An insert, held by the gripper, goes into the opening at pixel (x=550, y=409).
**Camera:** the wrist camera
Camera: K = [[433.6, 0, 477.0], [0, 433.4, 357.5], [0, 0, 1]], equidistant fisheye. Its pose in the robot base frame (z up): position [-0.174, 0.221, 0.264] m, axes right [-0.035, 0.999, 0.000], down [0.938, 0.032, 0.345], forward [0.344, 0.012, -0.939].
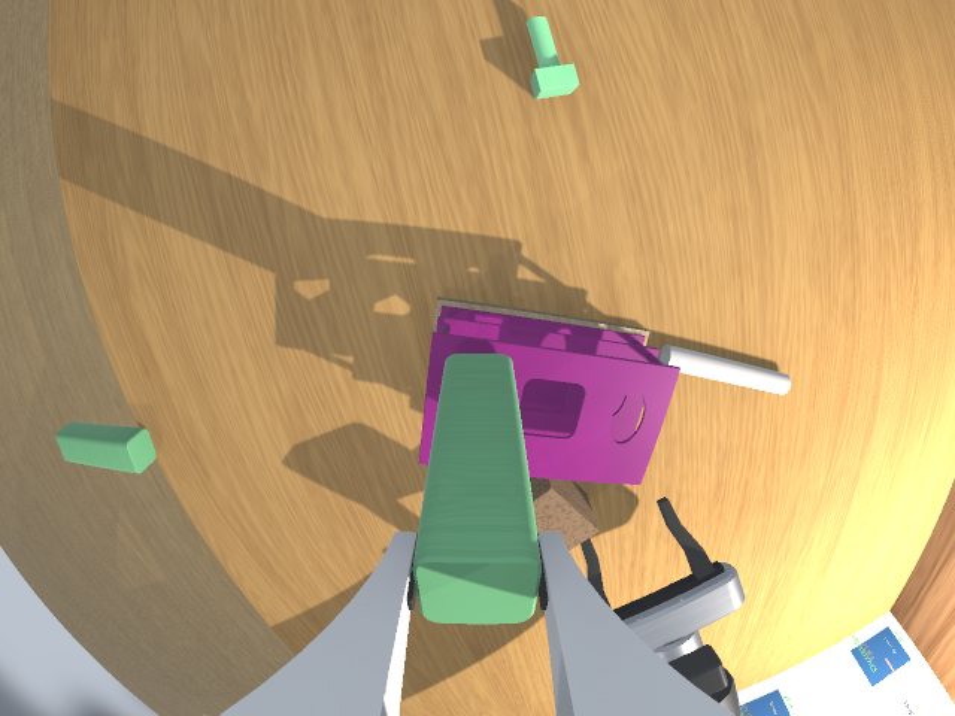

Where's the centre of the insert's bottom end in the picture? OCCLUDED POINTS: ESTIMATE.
[478, 383]
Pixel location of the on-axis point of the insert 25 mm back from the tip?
[478, 410]
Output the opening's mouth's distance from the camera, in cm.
22.7 cm
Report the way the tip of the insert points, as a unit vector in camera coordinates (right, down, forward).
[0.01, -0.42, 0.91]
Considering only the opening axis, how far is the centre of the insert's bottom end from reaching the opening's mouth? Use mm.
3.5 mm
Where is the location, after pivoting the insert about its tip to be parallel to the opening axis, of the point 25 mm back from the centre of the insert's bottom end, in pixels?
[478, 405]
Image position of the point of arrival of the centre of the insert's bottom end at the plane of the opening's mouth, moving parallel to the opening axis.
[478, 380]
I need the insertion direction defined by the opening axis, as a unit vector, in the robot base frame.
[0.00, 0.00, -1.00]
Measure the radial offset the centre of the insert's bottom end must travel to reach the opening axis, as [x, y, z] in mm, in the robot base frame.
[15.5, 37.9, 0.0]
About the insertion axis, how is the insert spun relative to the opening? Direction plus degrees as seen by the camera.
CCW 8°
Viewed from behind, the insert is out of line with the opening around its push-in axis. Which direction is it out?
Counterclockwise
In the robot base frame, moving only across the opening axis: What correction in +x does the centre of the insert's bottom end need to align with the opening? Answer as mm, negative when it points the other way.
15.5
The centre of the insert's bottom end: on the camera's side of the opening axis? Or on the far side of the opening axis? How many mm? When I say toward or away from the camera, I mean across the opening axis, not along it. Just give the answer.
24.1 mm to the camera's side
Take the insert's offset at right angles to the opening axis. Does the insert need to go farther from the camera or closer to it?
Farther from the camera, by 24.1 mm.
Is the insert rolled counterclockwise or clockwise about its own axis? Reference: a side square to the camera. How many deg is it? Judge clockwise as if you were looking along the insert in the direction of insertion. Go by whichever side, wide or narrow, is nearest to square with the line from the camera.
0°
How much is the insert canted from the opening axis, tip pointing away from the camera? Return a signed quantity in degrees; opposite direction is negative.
-5
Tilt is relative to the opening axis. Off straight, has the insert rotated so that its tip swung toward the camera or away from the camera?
Toward the camera
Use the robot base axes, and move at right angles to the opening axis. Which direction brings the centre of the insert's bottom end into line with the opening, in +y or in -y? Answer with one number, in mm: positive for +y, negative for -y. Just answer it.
37.9
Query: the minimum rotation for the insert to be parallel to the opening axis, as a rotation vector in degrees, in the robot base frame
[0, -5, 0]
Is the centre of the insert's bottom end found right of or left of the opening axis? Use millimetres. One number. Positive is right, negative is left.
-33.2
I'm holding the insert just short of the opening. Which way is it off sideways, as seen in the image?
Left.
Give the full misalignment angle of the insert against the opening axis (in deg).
5
